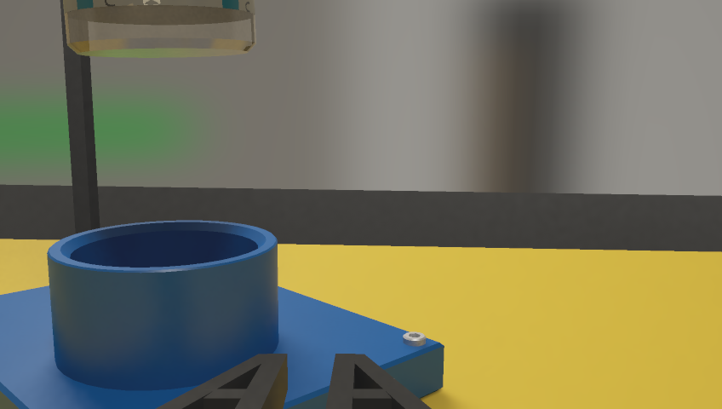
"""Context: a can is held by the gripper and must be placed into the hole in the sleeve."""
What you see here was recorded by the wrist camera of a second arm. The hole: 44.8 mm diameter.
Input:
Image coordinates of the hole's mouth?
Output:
(167, 241)

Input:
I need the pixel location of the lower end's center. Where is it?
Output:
(165, 53)

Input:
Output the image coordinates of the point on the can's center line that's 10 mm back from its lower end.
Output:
(162, 10)

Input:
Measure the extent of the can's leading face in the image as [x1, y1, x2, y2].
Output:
[77, 48, 248, 57]

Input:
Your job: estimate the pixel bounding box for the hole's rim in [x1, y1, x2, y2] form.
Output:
[69, 223, 257, 264]

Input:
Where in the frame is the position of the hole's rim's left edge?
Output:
(70, 246)

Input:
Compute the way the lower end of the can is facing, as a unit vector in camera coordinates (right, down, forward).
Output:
[0.02, 0.99, 0.16]

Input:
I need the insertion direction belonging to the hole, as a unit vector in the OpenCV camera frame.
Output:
[-0.01, 0.98, 0.18]

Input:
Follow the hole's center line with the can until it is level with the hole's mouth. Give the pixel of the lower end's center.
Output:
(172, 240)

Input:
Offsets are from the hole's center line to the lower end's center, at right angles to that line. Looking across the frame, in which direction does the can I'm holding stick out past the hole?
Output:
To the right.

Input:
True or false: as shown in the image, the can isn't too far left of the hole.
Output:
True

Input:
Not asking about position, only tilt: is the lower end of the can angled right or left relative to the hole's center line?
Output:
Right

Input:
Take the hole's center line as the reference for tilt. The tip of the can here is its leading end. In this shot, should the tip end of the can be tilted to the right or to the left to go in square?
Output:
It should be tilted to the left.

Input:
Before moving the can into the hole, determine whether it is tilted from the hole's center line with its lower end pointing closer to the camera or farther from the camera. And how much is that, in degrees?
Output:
Closer, 1.4°

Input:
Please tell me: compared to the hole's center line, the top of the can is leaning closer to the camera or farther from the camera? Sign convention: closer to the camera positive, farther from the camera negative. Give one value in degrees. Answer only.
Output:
-1.4

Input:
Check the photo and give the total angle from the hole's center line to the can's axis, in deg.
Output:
2.2°
